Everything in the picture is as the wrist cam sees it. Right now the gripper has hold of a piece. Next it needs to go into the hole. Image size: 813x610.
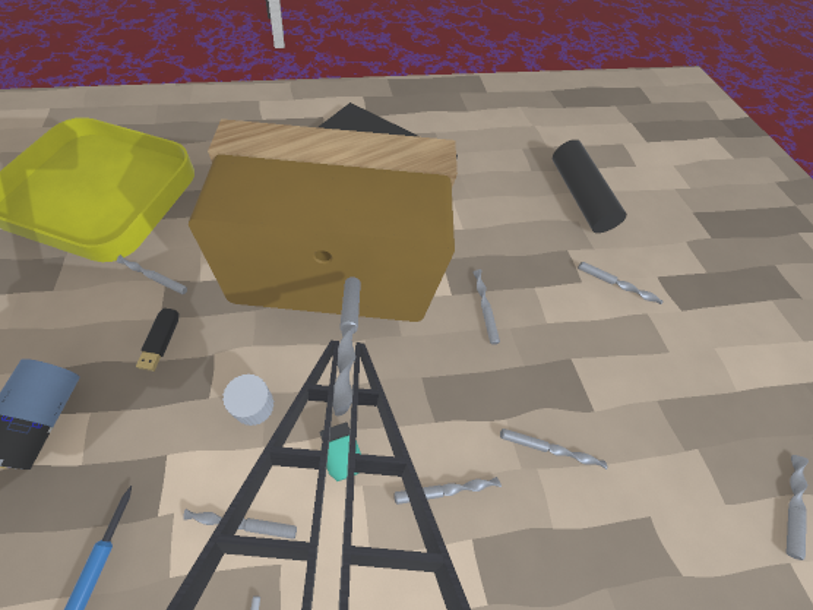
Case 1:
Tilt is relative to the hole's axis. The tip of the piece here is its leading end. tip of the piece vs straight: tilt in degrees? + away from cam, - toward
+18°
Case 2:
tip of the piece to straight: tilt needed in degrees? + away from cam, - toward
-18°
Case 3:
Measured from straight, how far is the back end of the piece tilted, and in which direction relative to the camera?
18°, toward the camera
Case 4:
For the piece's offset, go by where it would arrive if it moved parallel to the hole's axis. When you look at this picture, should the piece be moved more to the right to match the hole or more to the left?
left
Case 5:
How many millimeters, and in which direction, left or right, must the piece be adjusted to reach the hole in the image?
14.8 mm, left
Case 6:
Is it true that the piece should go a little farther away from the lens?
No
